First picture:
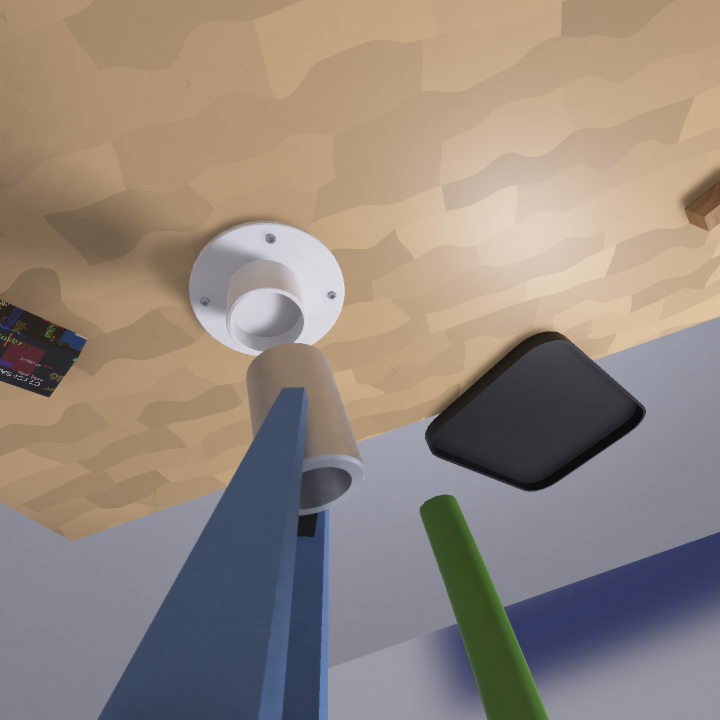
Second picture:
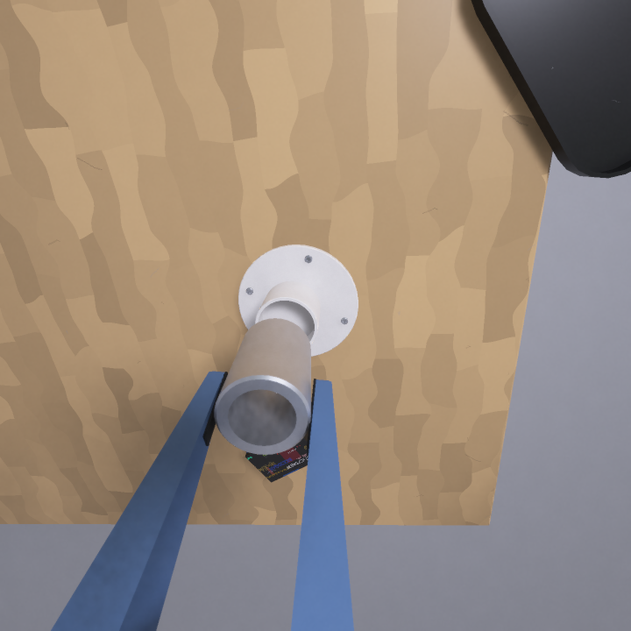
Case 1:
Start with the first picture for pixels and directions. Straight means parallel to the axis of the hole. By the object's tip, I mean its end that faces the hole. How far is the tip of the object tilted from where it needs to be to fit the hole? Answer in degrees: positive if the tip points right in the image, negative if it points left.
-4°

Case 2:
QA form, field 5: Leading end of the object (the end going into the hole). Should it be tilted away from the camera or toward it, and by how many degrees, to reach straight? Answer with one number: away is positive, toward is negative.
4°

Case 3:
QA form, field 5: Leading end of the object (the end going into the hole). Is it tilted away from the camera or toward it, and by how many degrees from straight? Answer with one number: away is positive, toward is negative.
-4°

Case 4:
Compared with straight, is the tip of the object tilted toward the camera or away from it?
The tip is tilted 4° toward the camera.

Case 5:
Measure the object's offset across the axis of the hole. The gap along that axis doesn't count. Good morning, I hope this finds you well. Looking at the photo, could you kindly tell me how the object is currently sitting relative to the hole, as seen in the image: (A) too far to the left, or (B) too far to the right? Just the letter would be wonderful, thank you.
B

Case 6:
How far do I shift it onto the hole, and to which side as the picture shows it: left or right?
7.1 mm to the left

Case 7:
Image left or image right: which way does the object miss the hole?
Image right
